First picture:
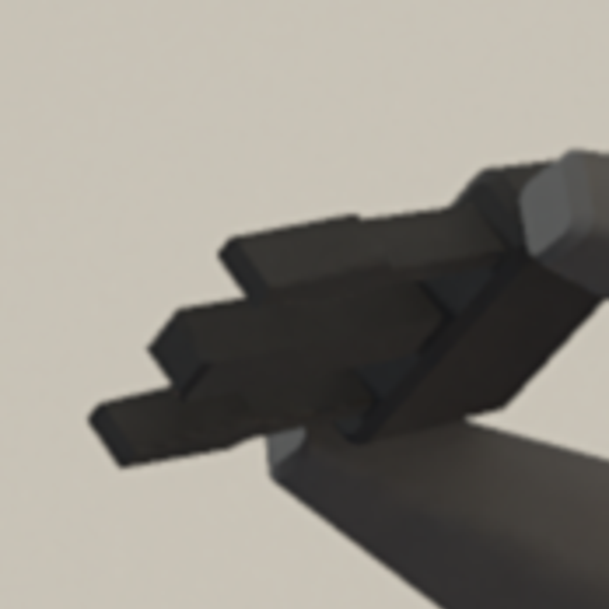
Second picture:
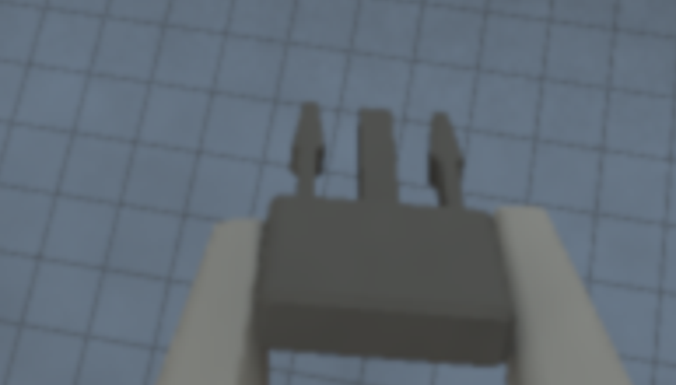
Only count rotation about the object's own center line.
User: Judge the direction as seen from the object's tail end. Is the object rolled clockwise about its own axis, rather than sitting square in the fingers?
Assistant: Yes
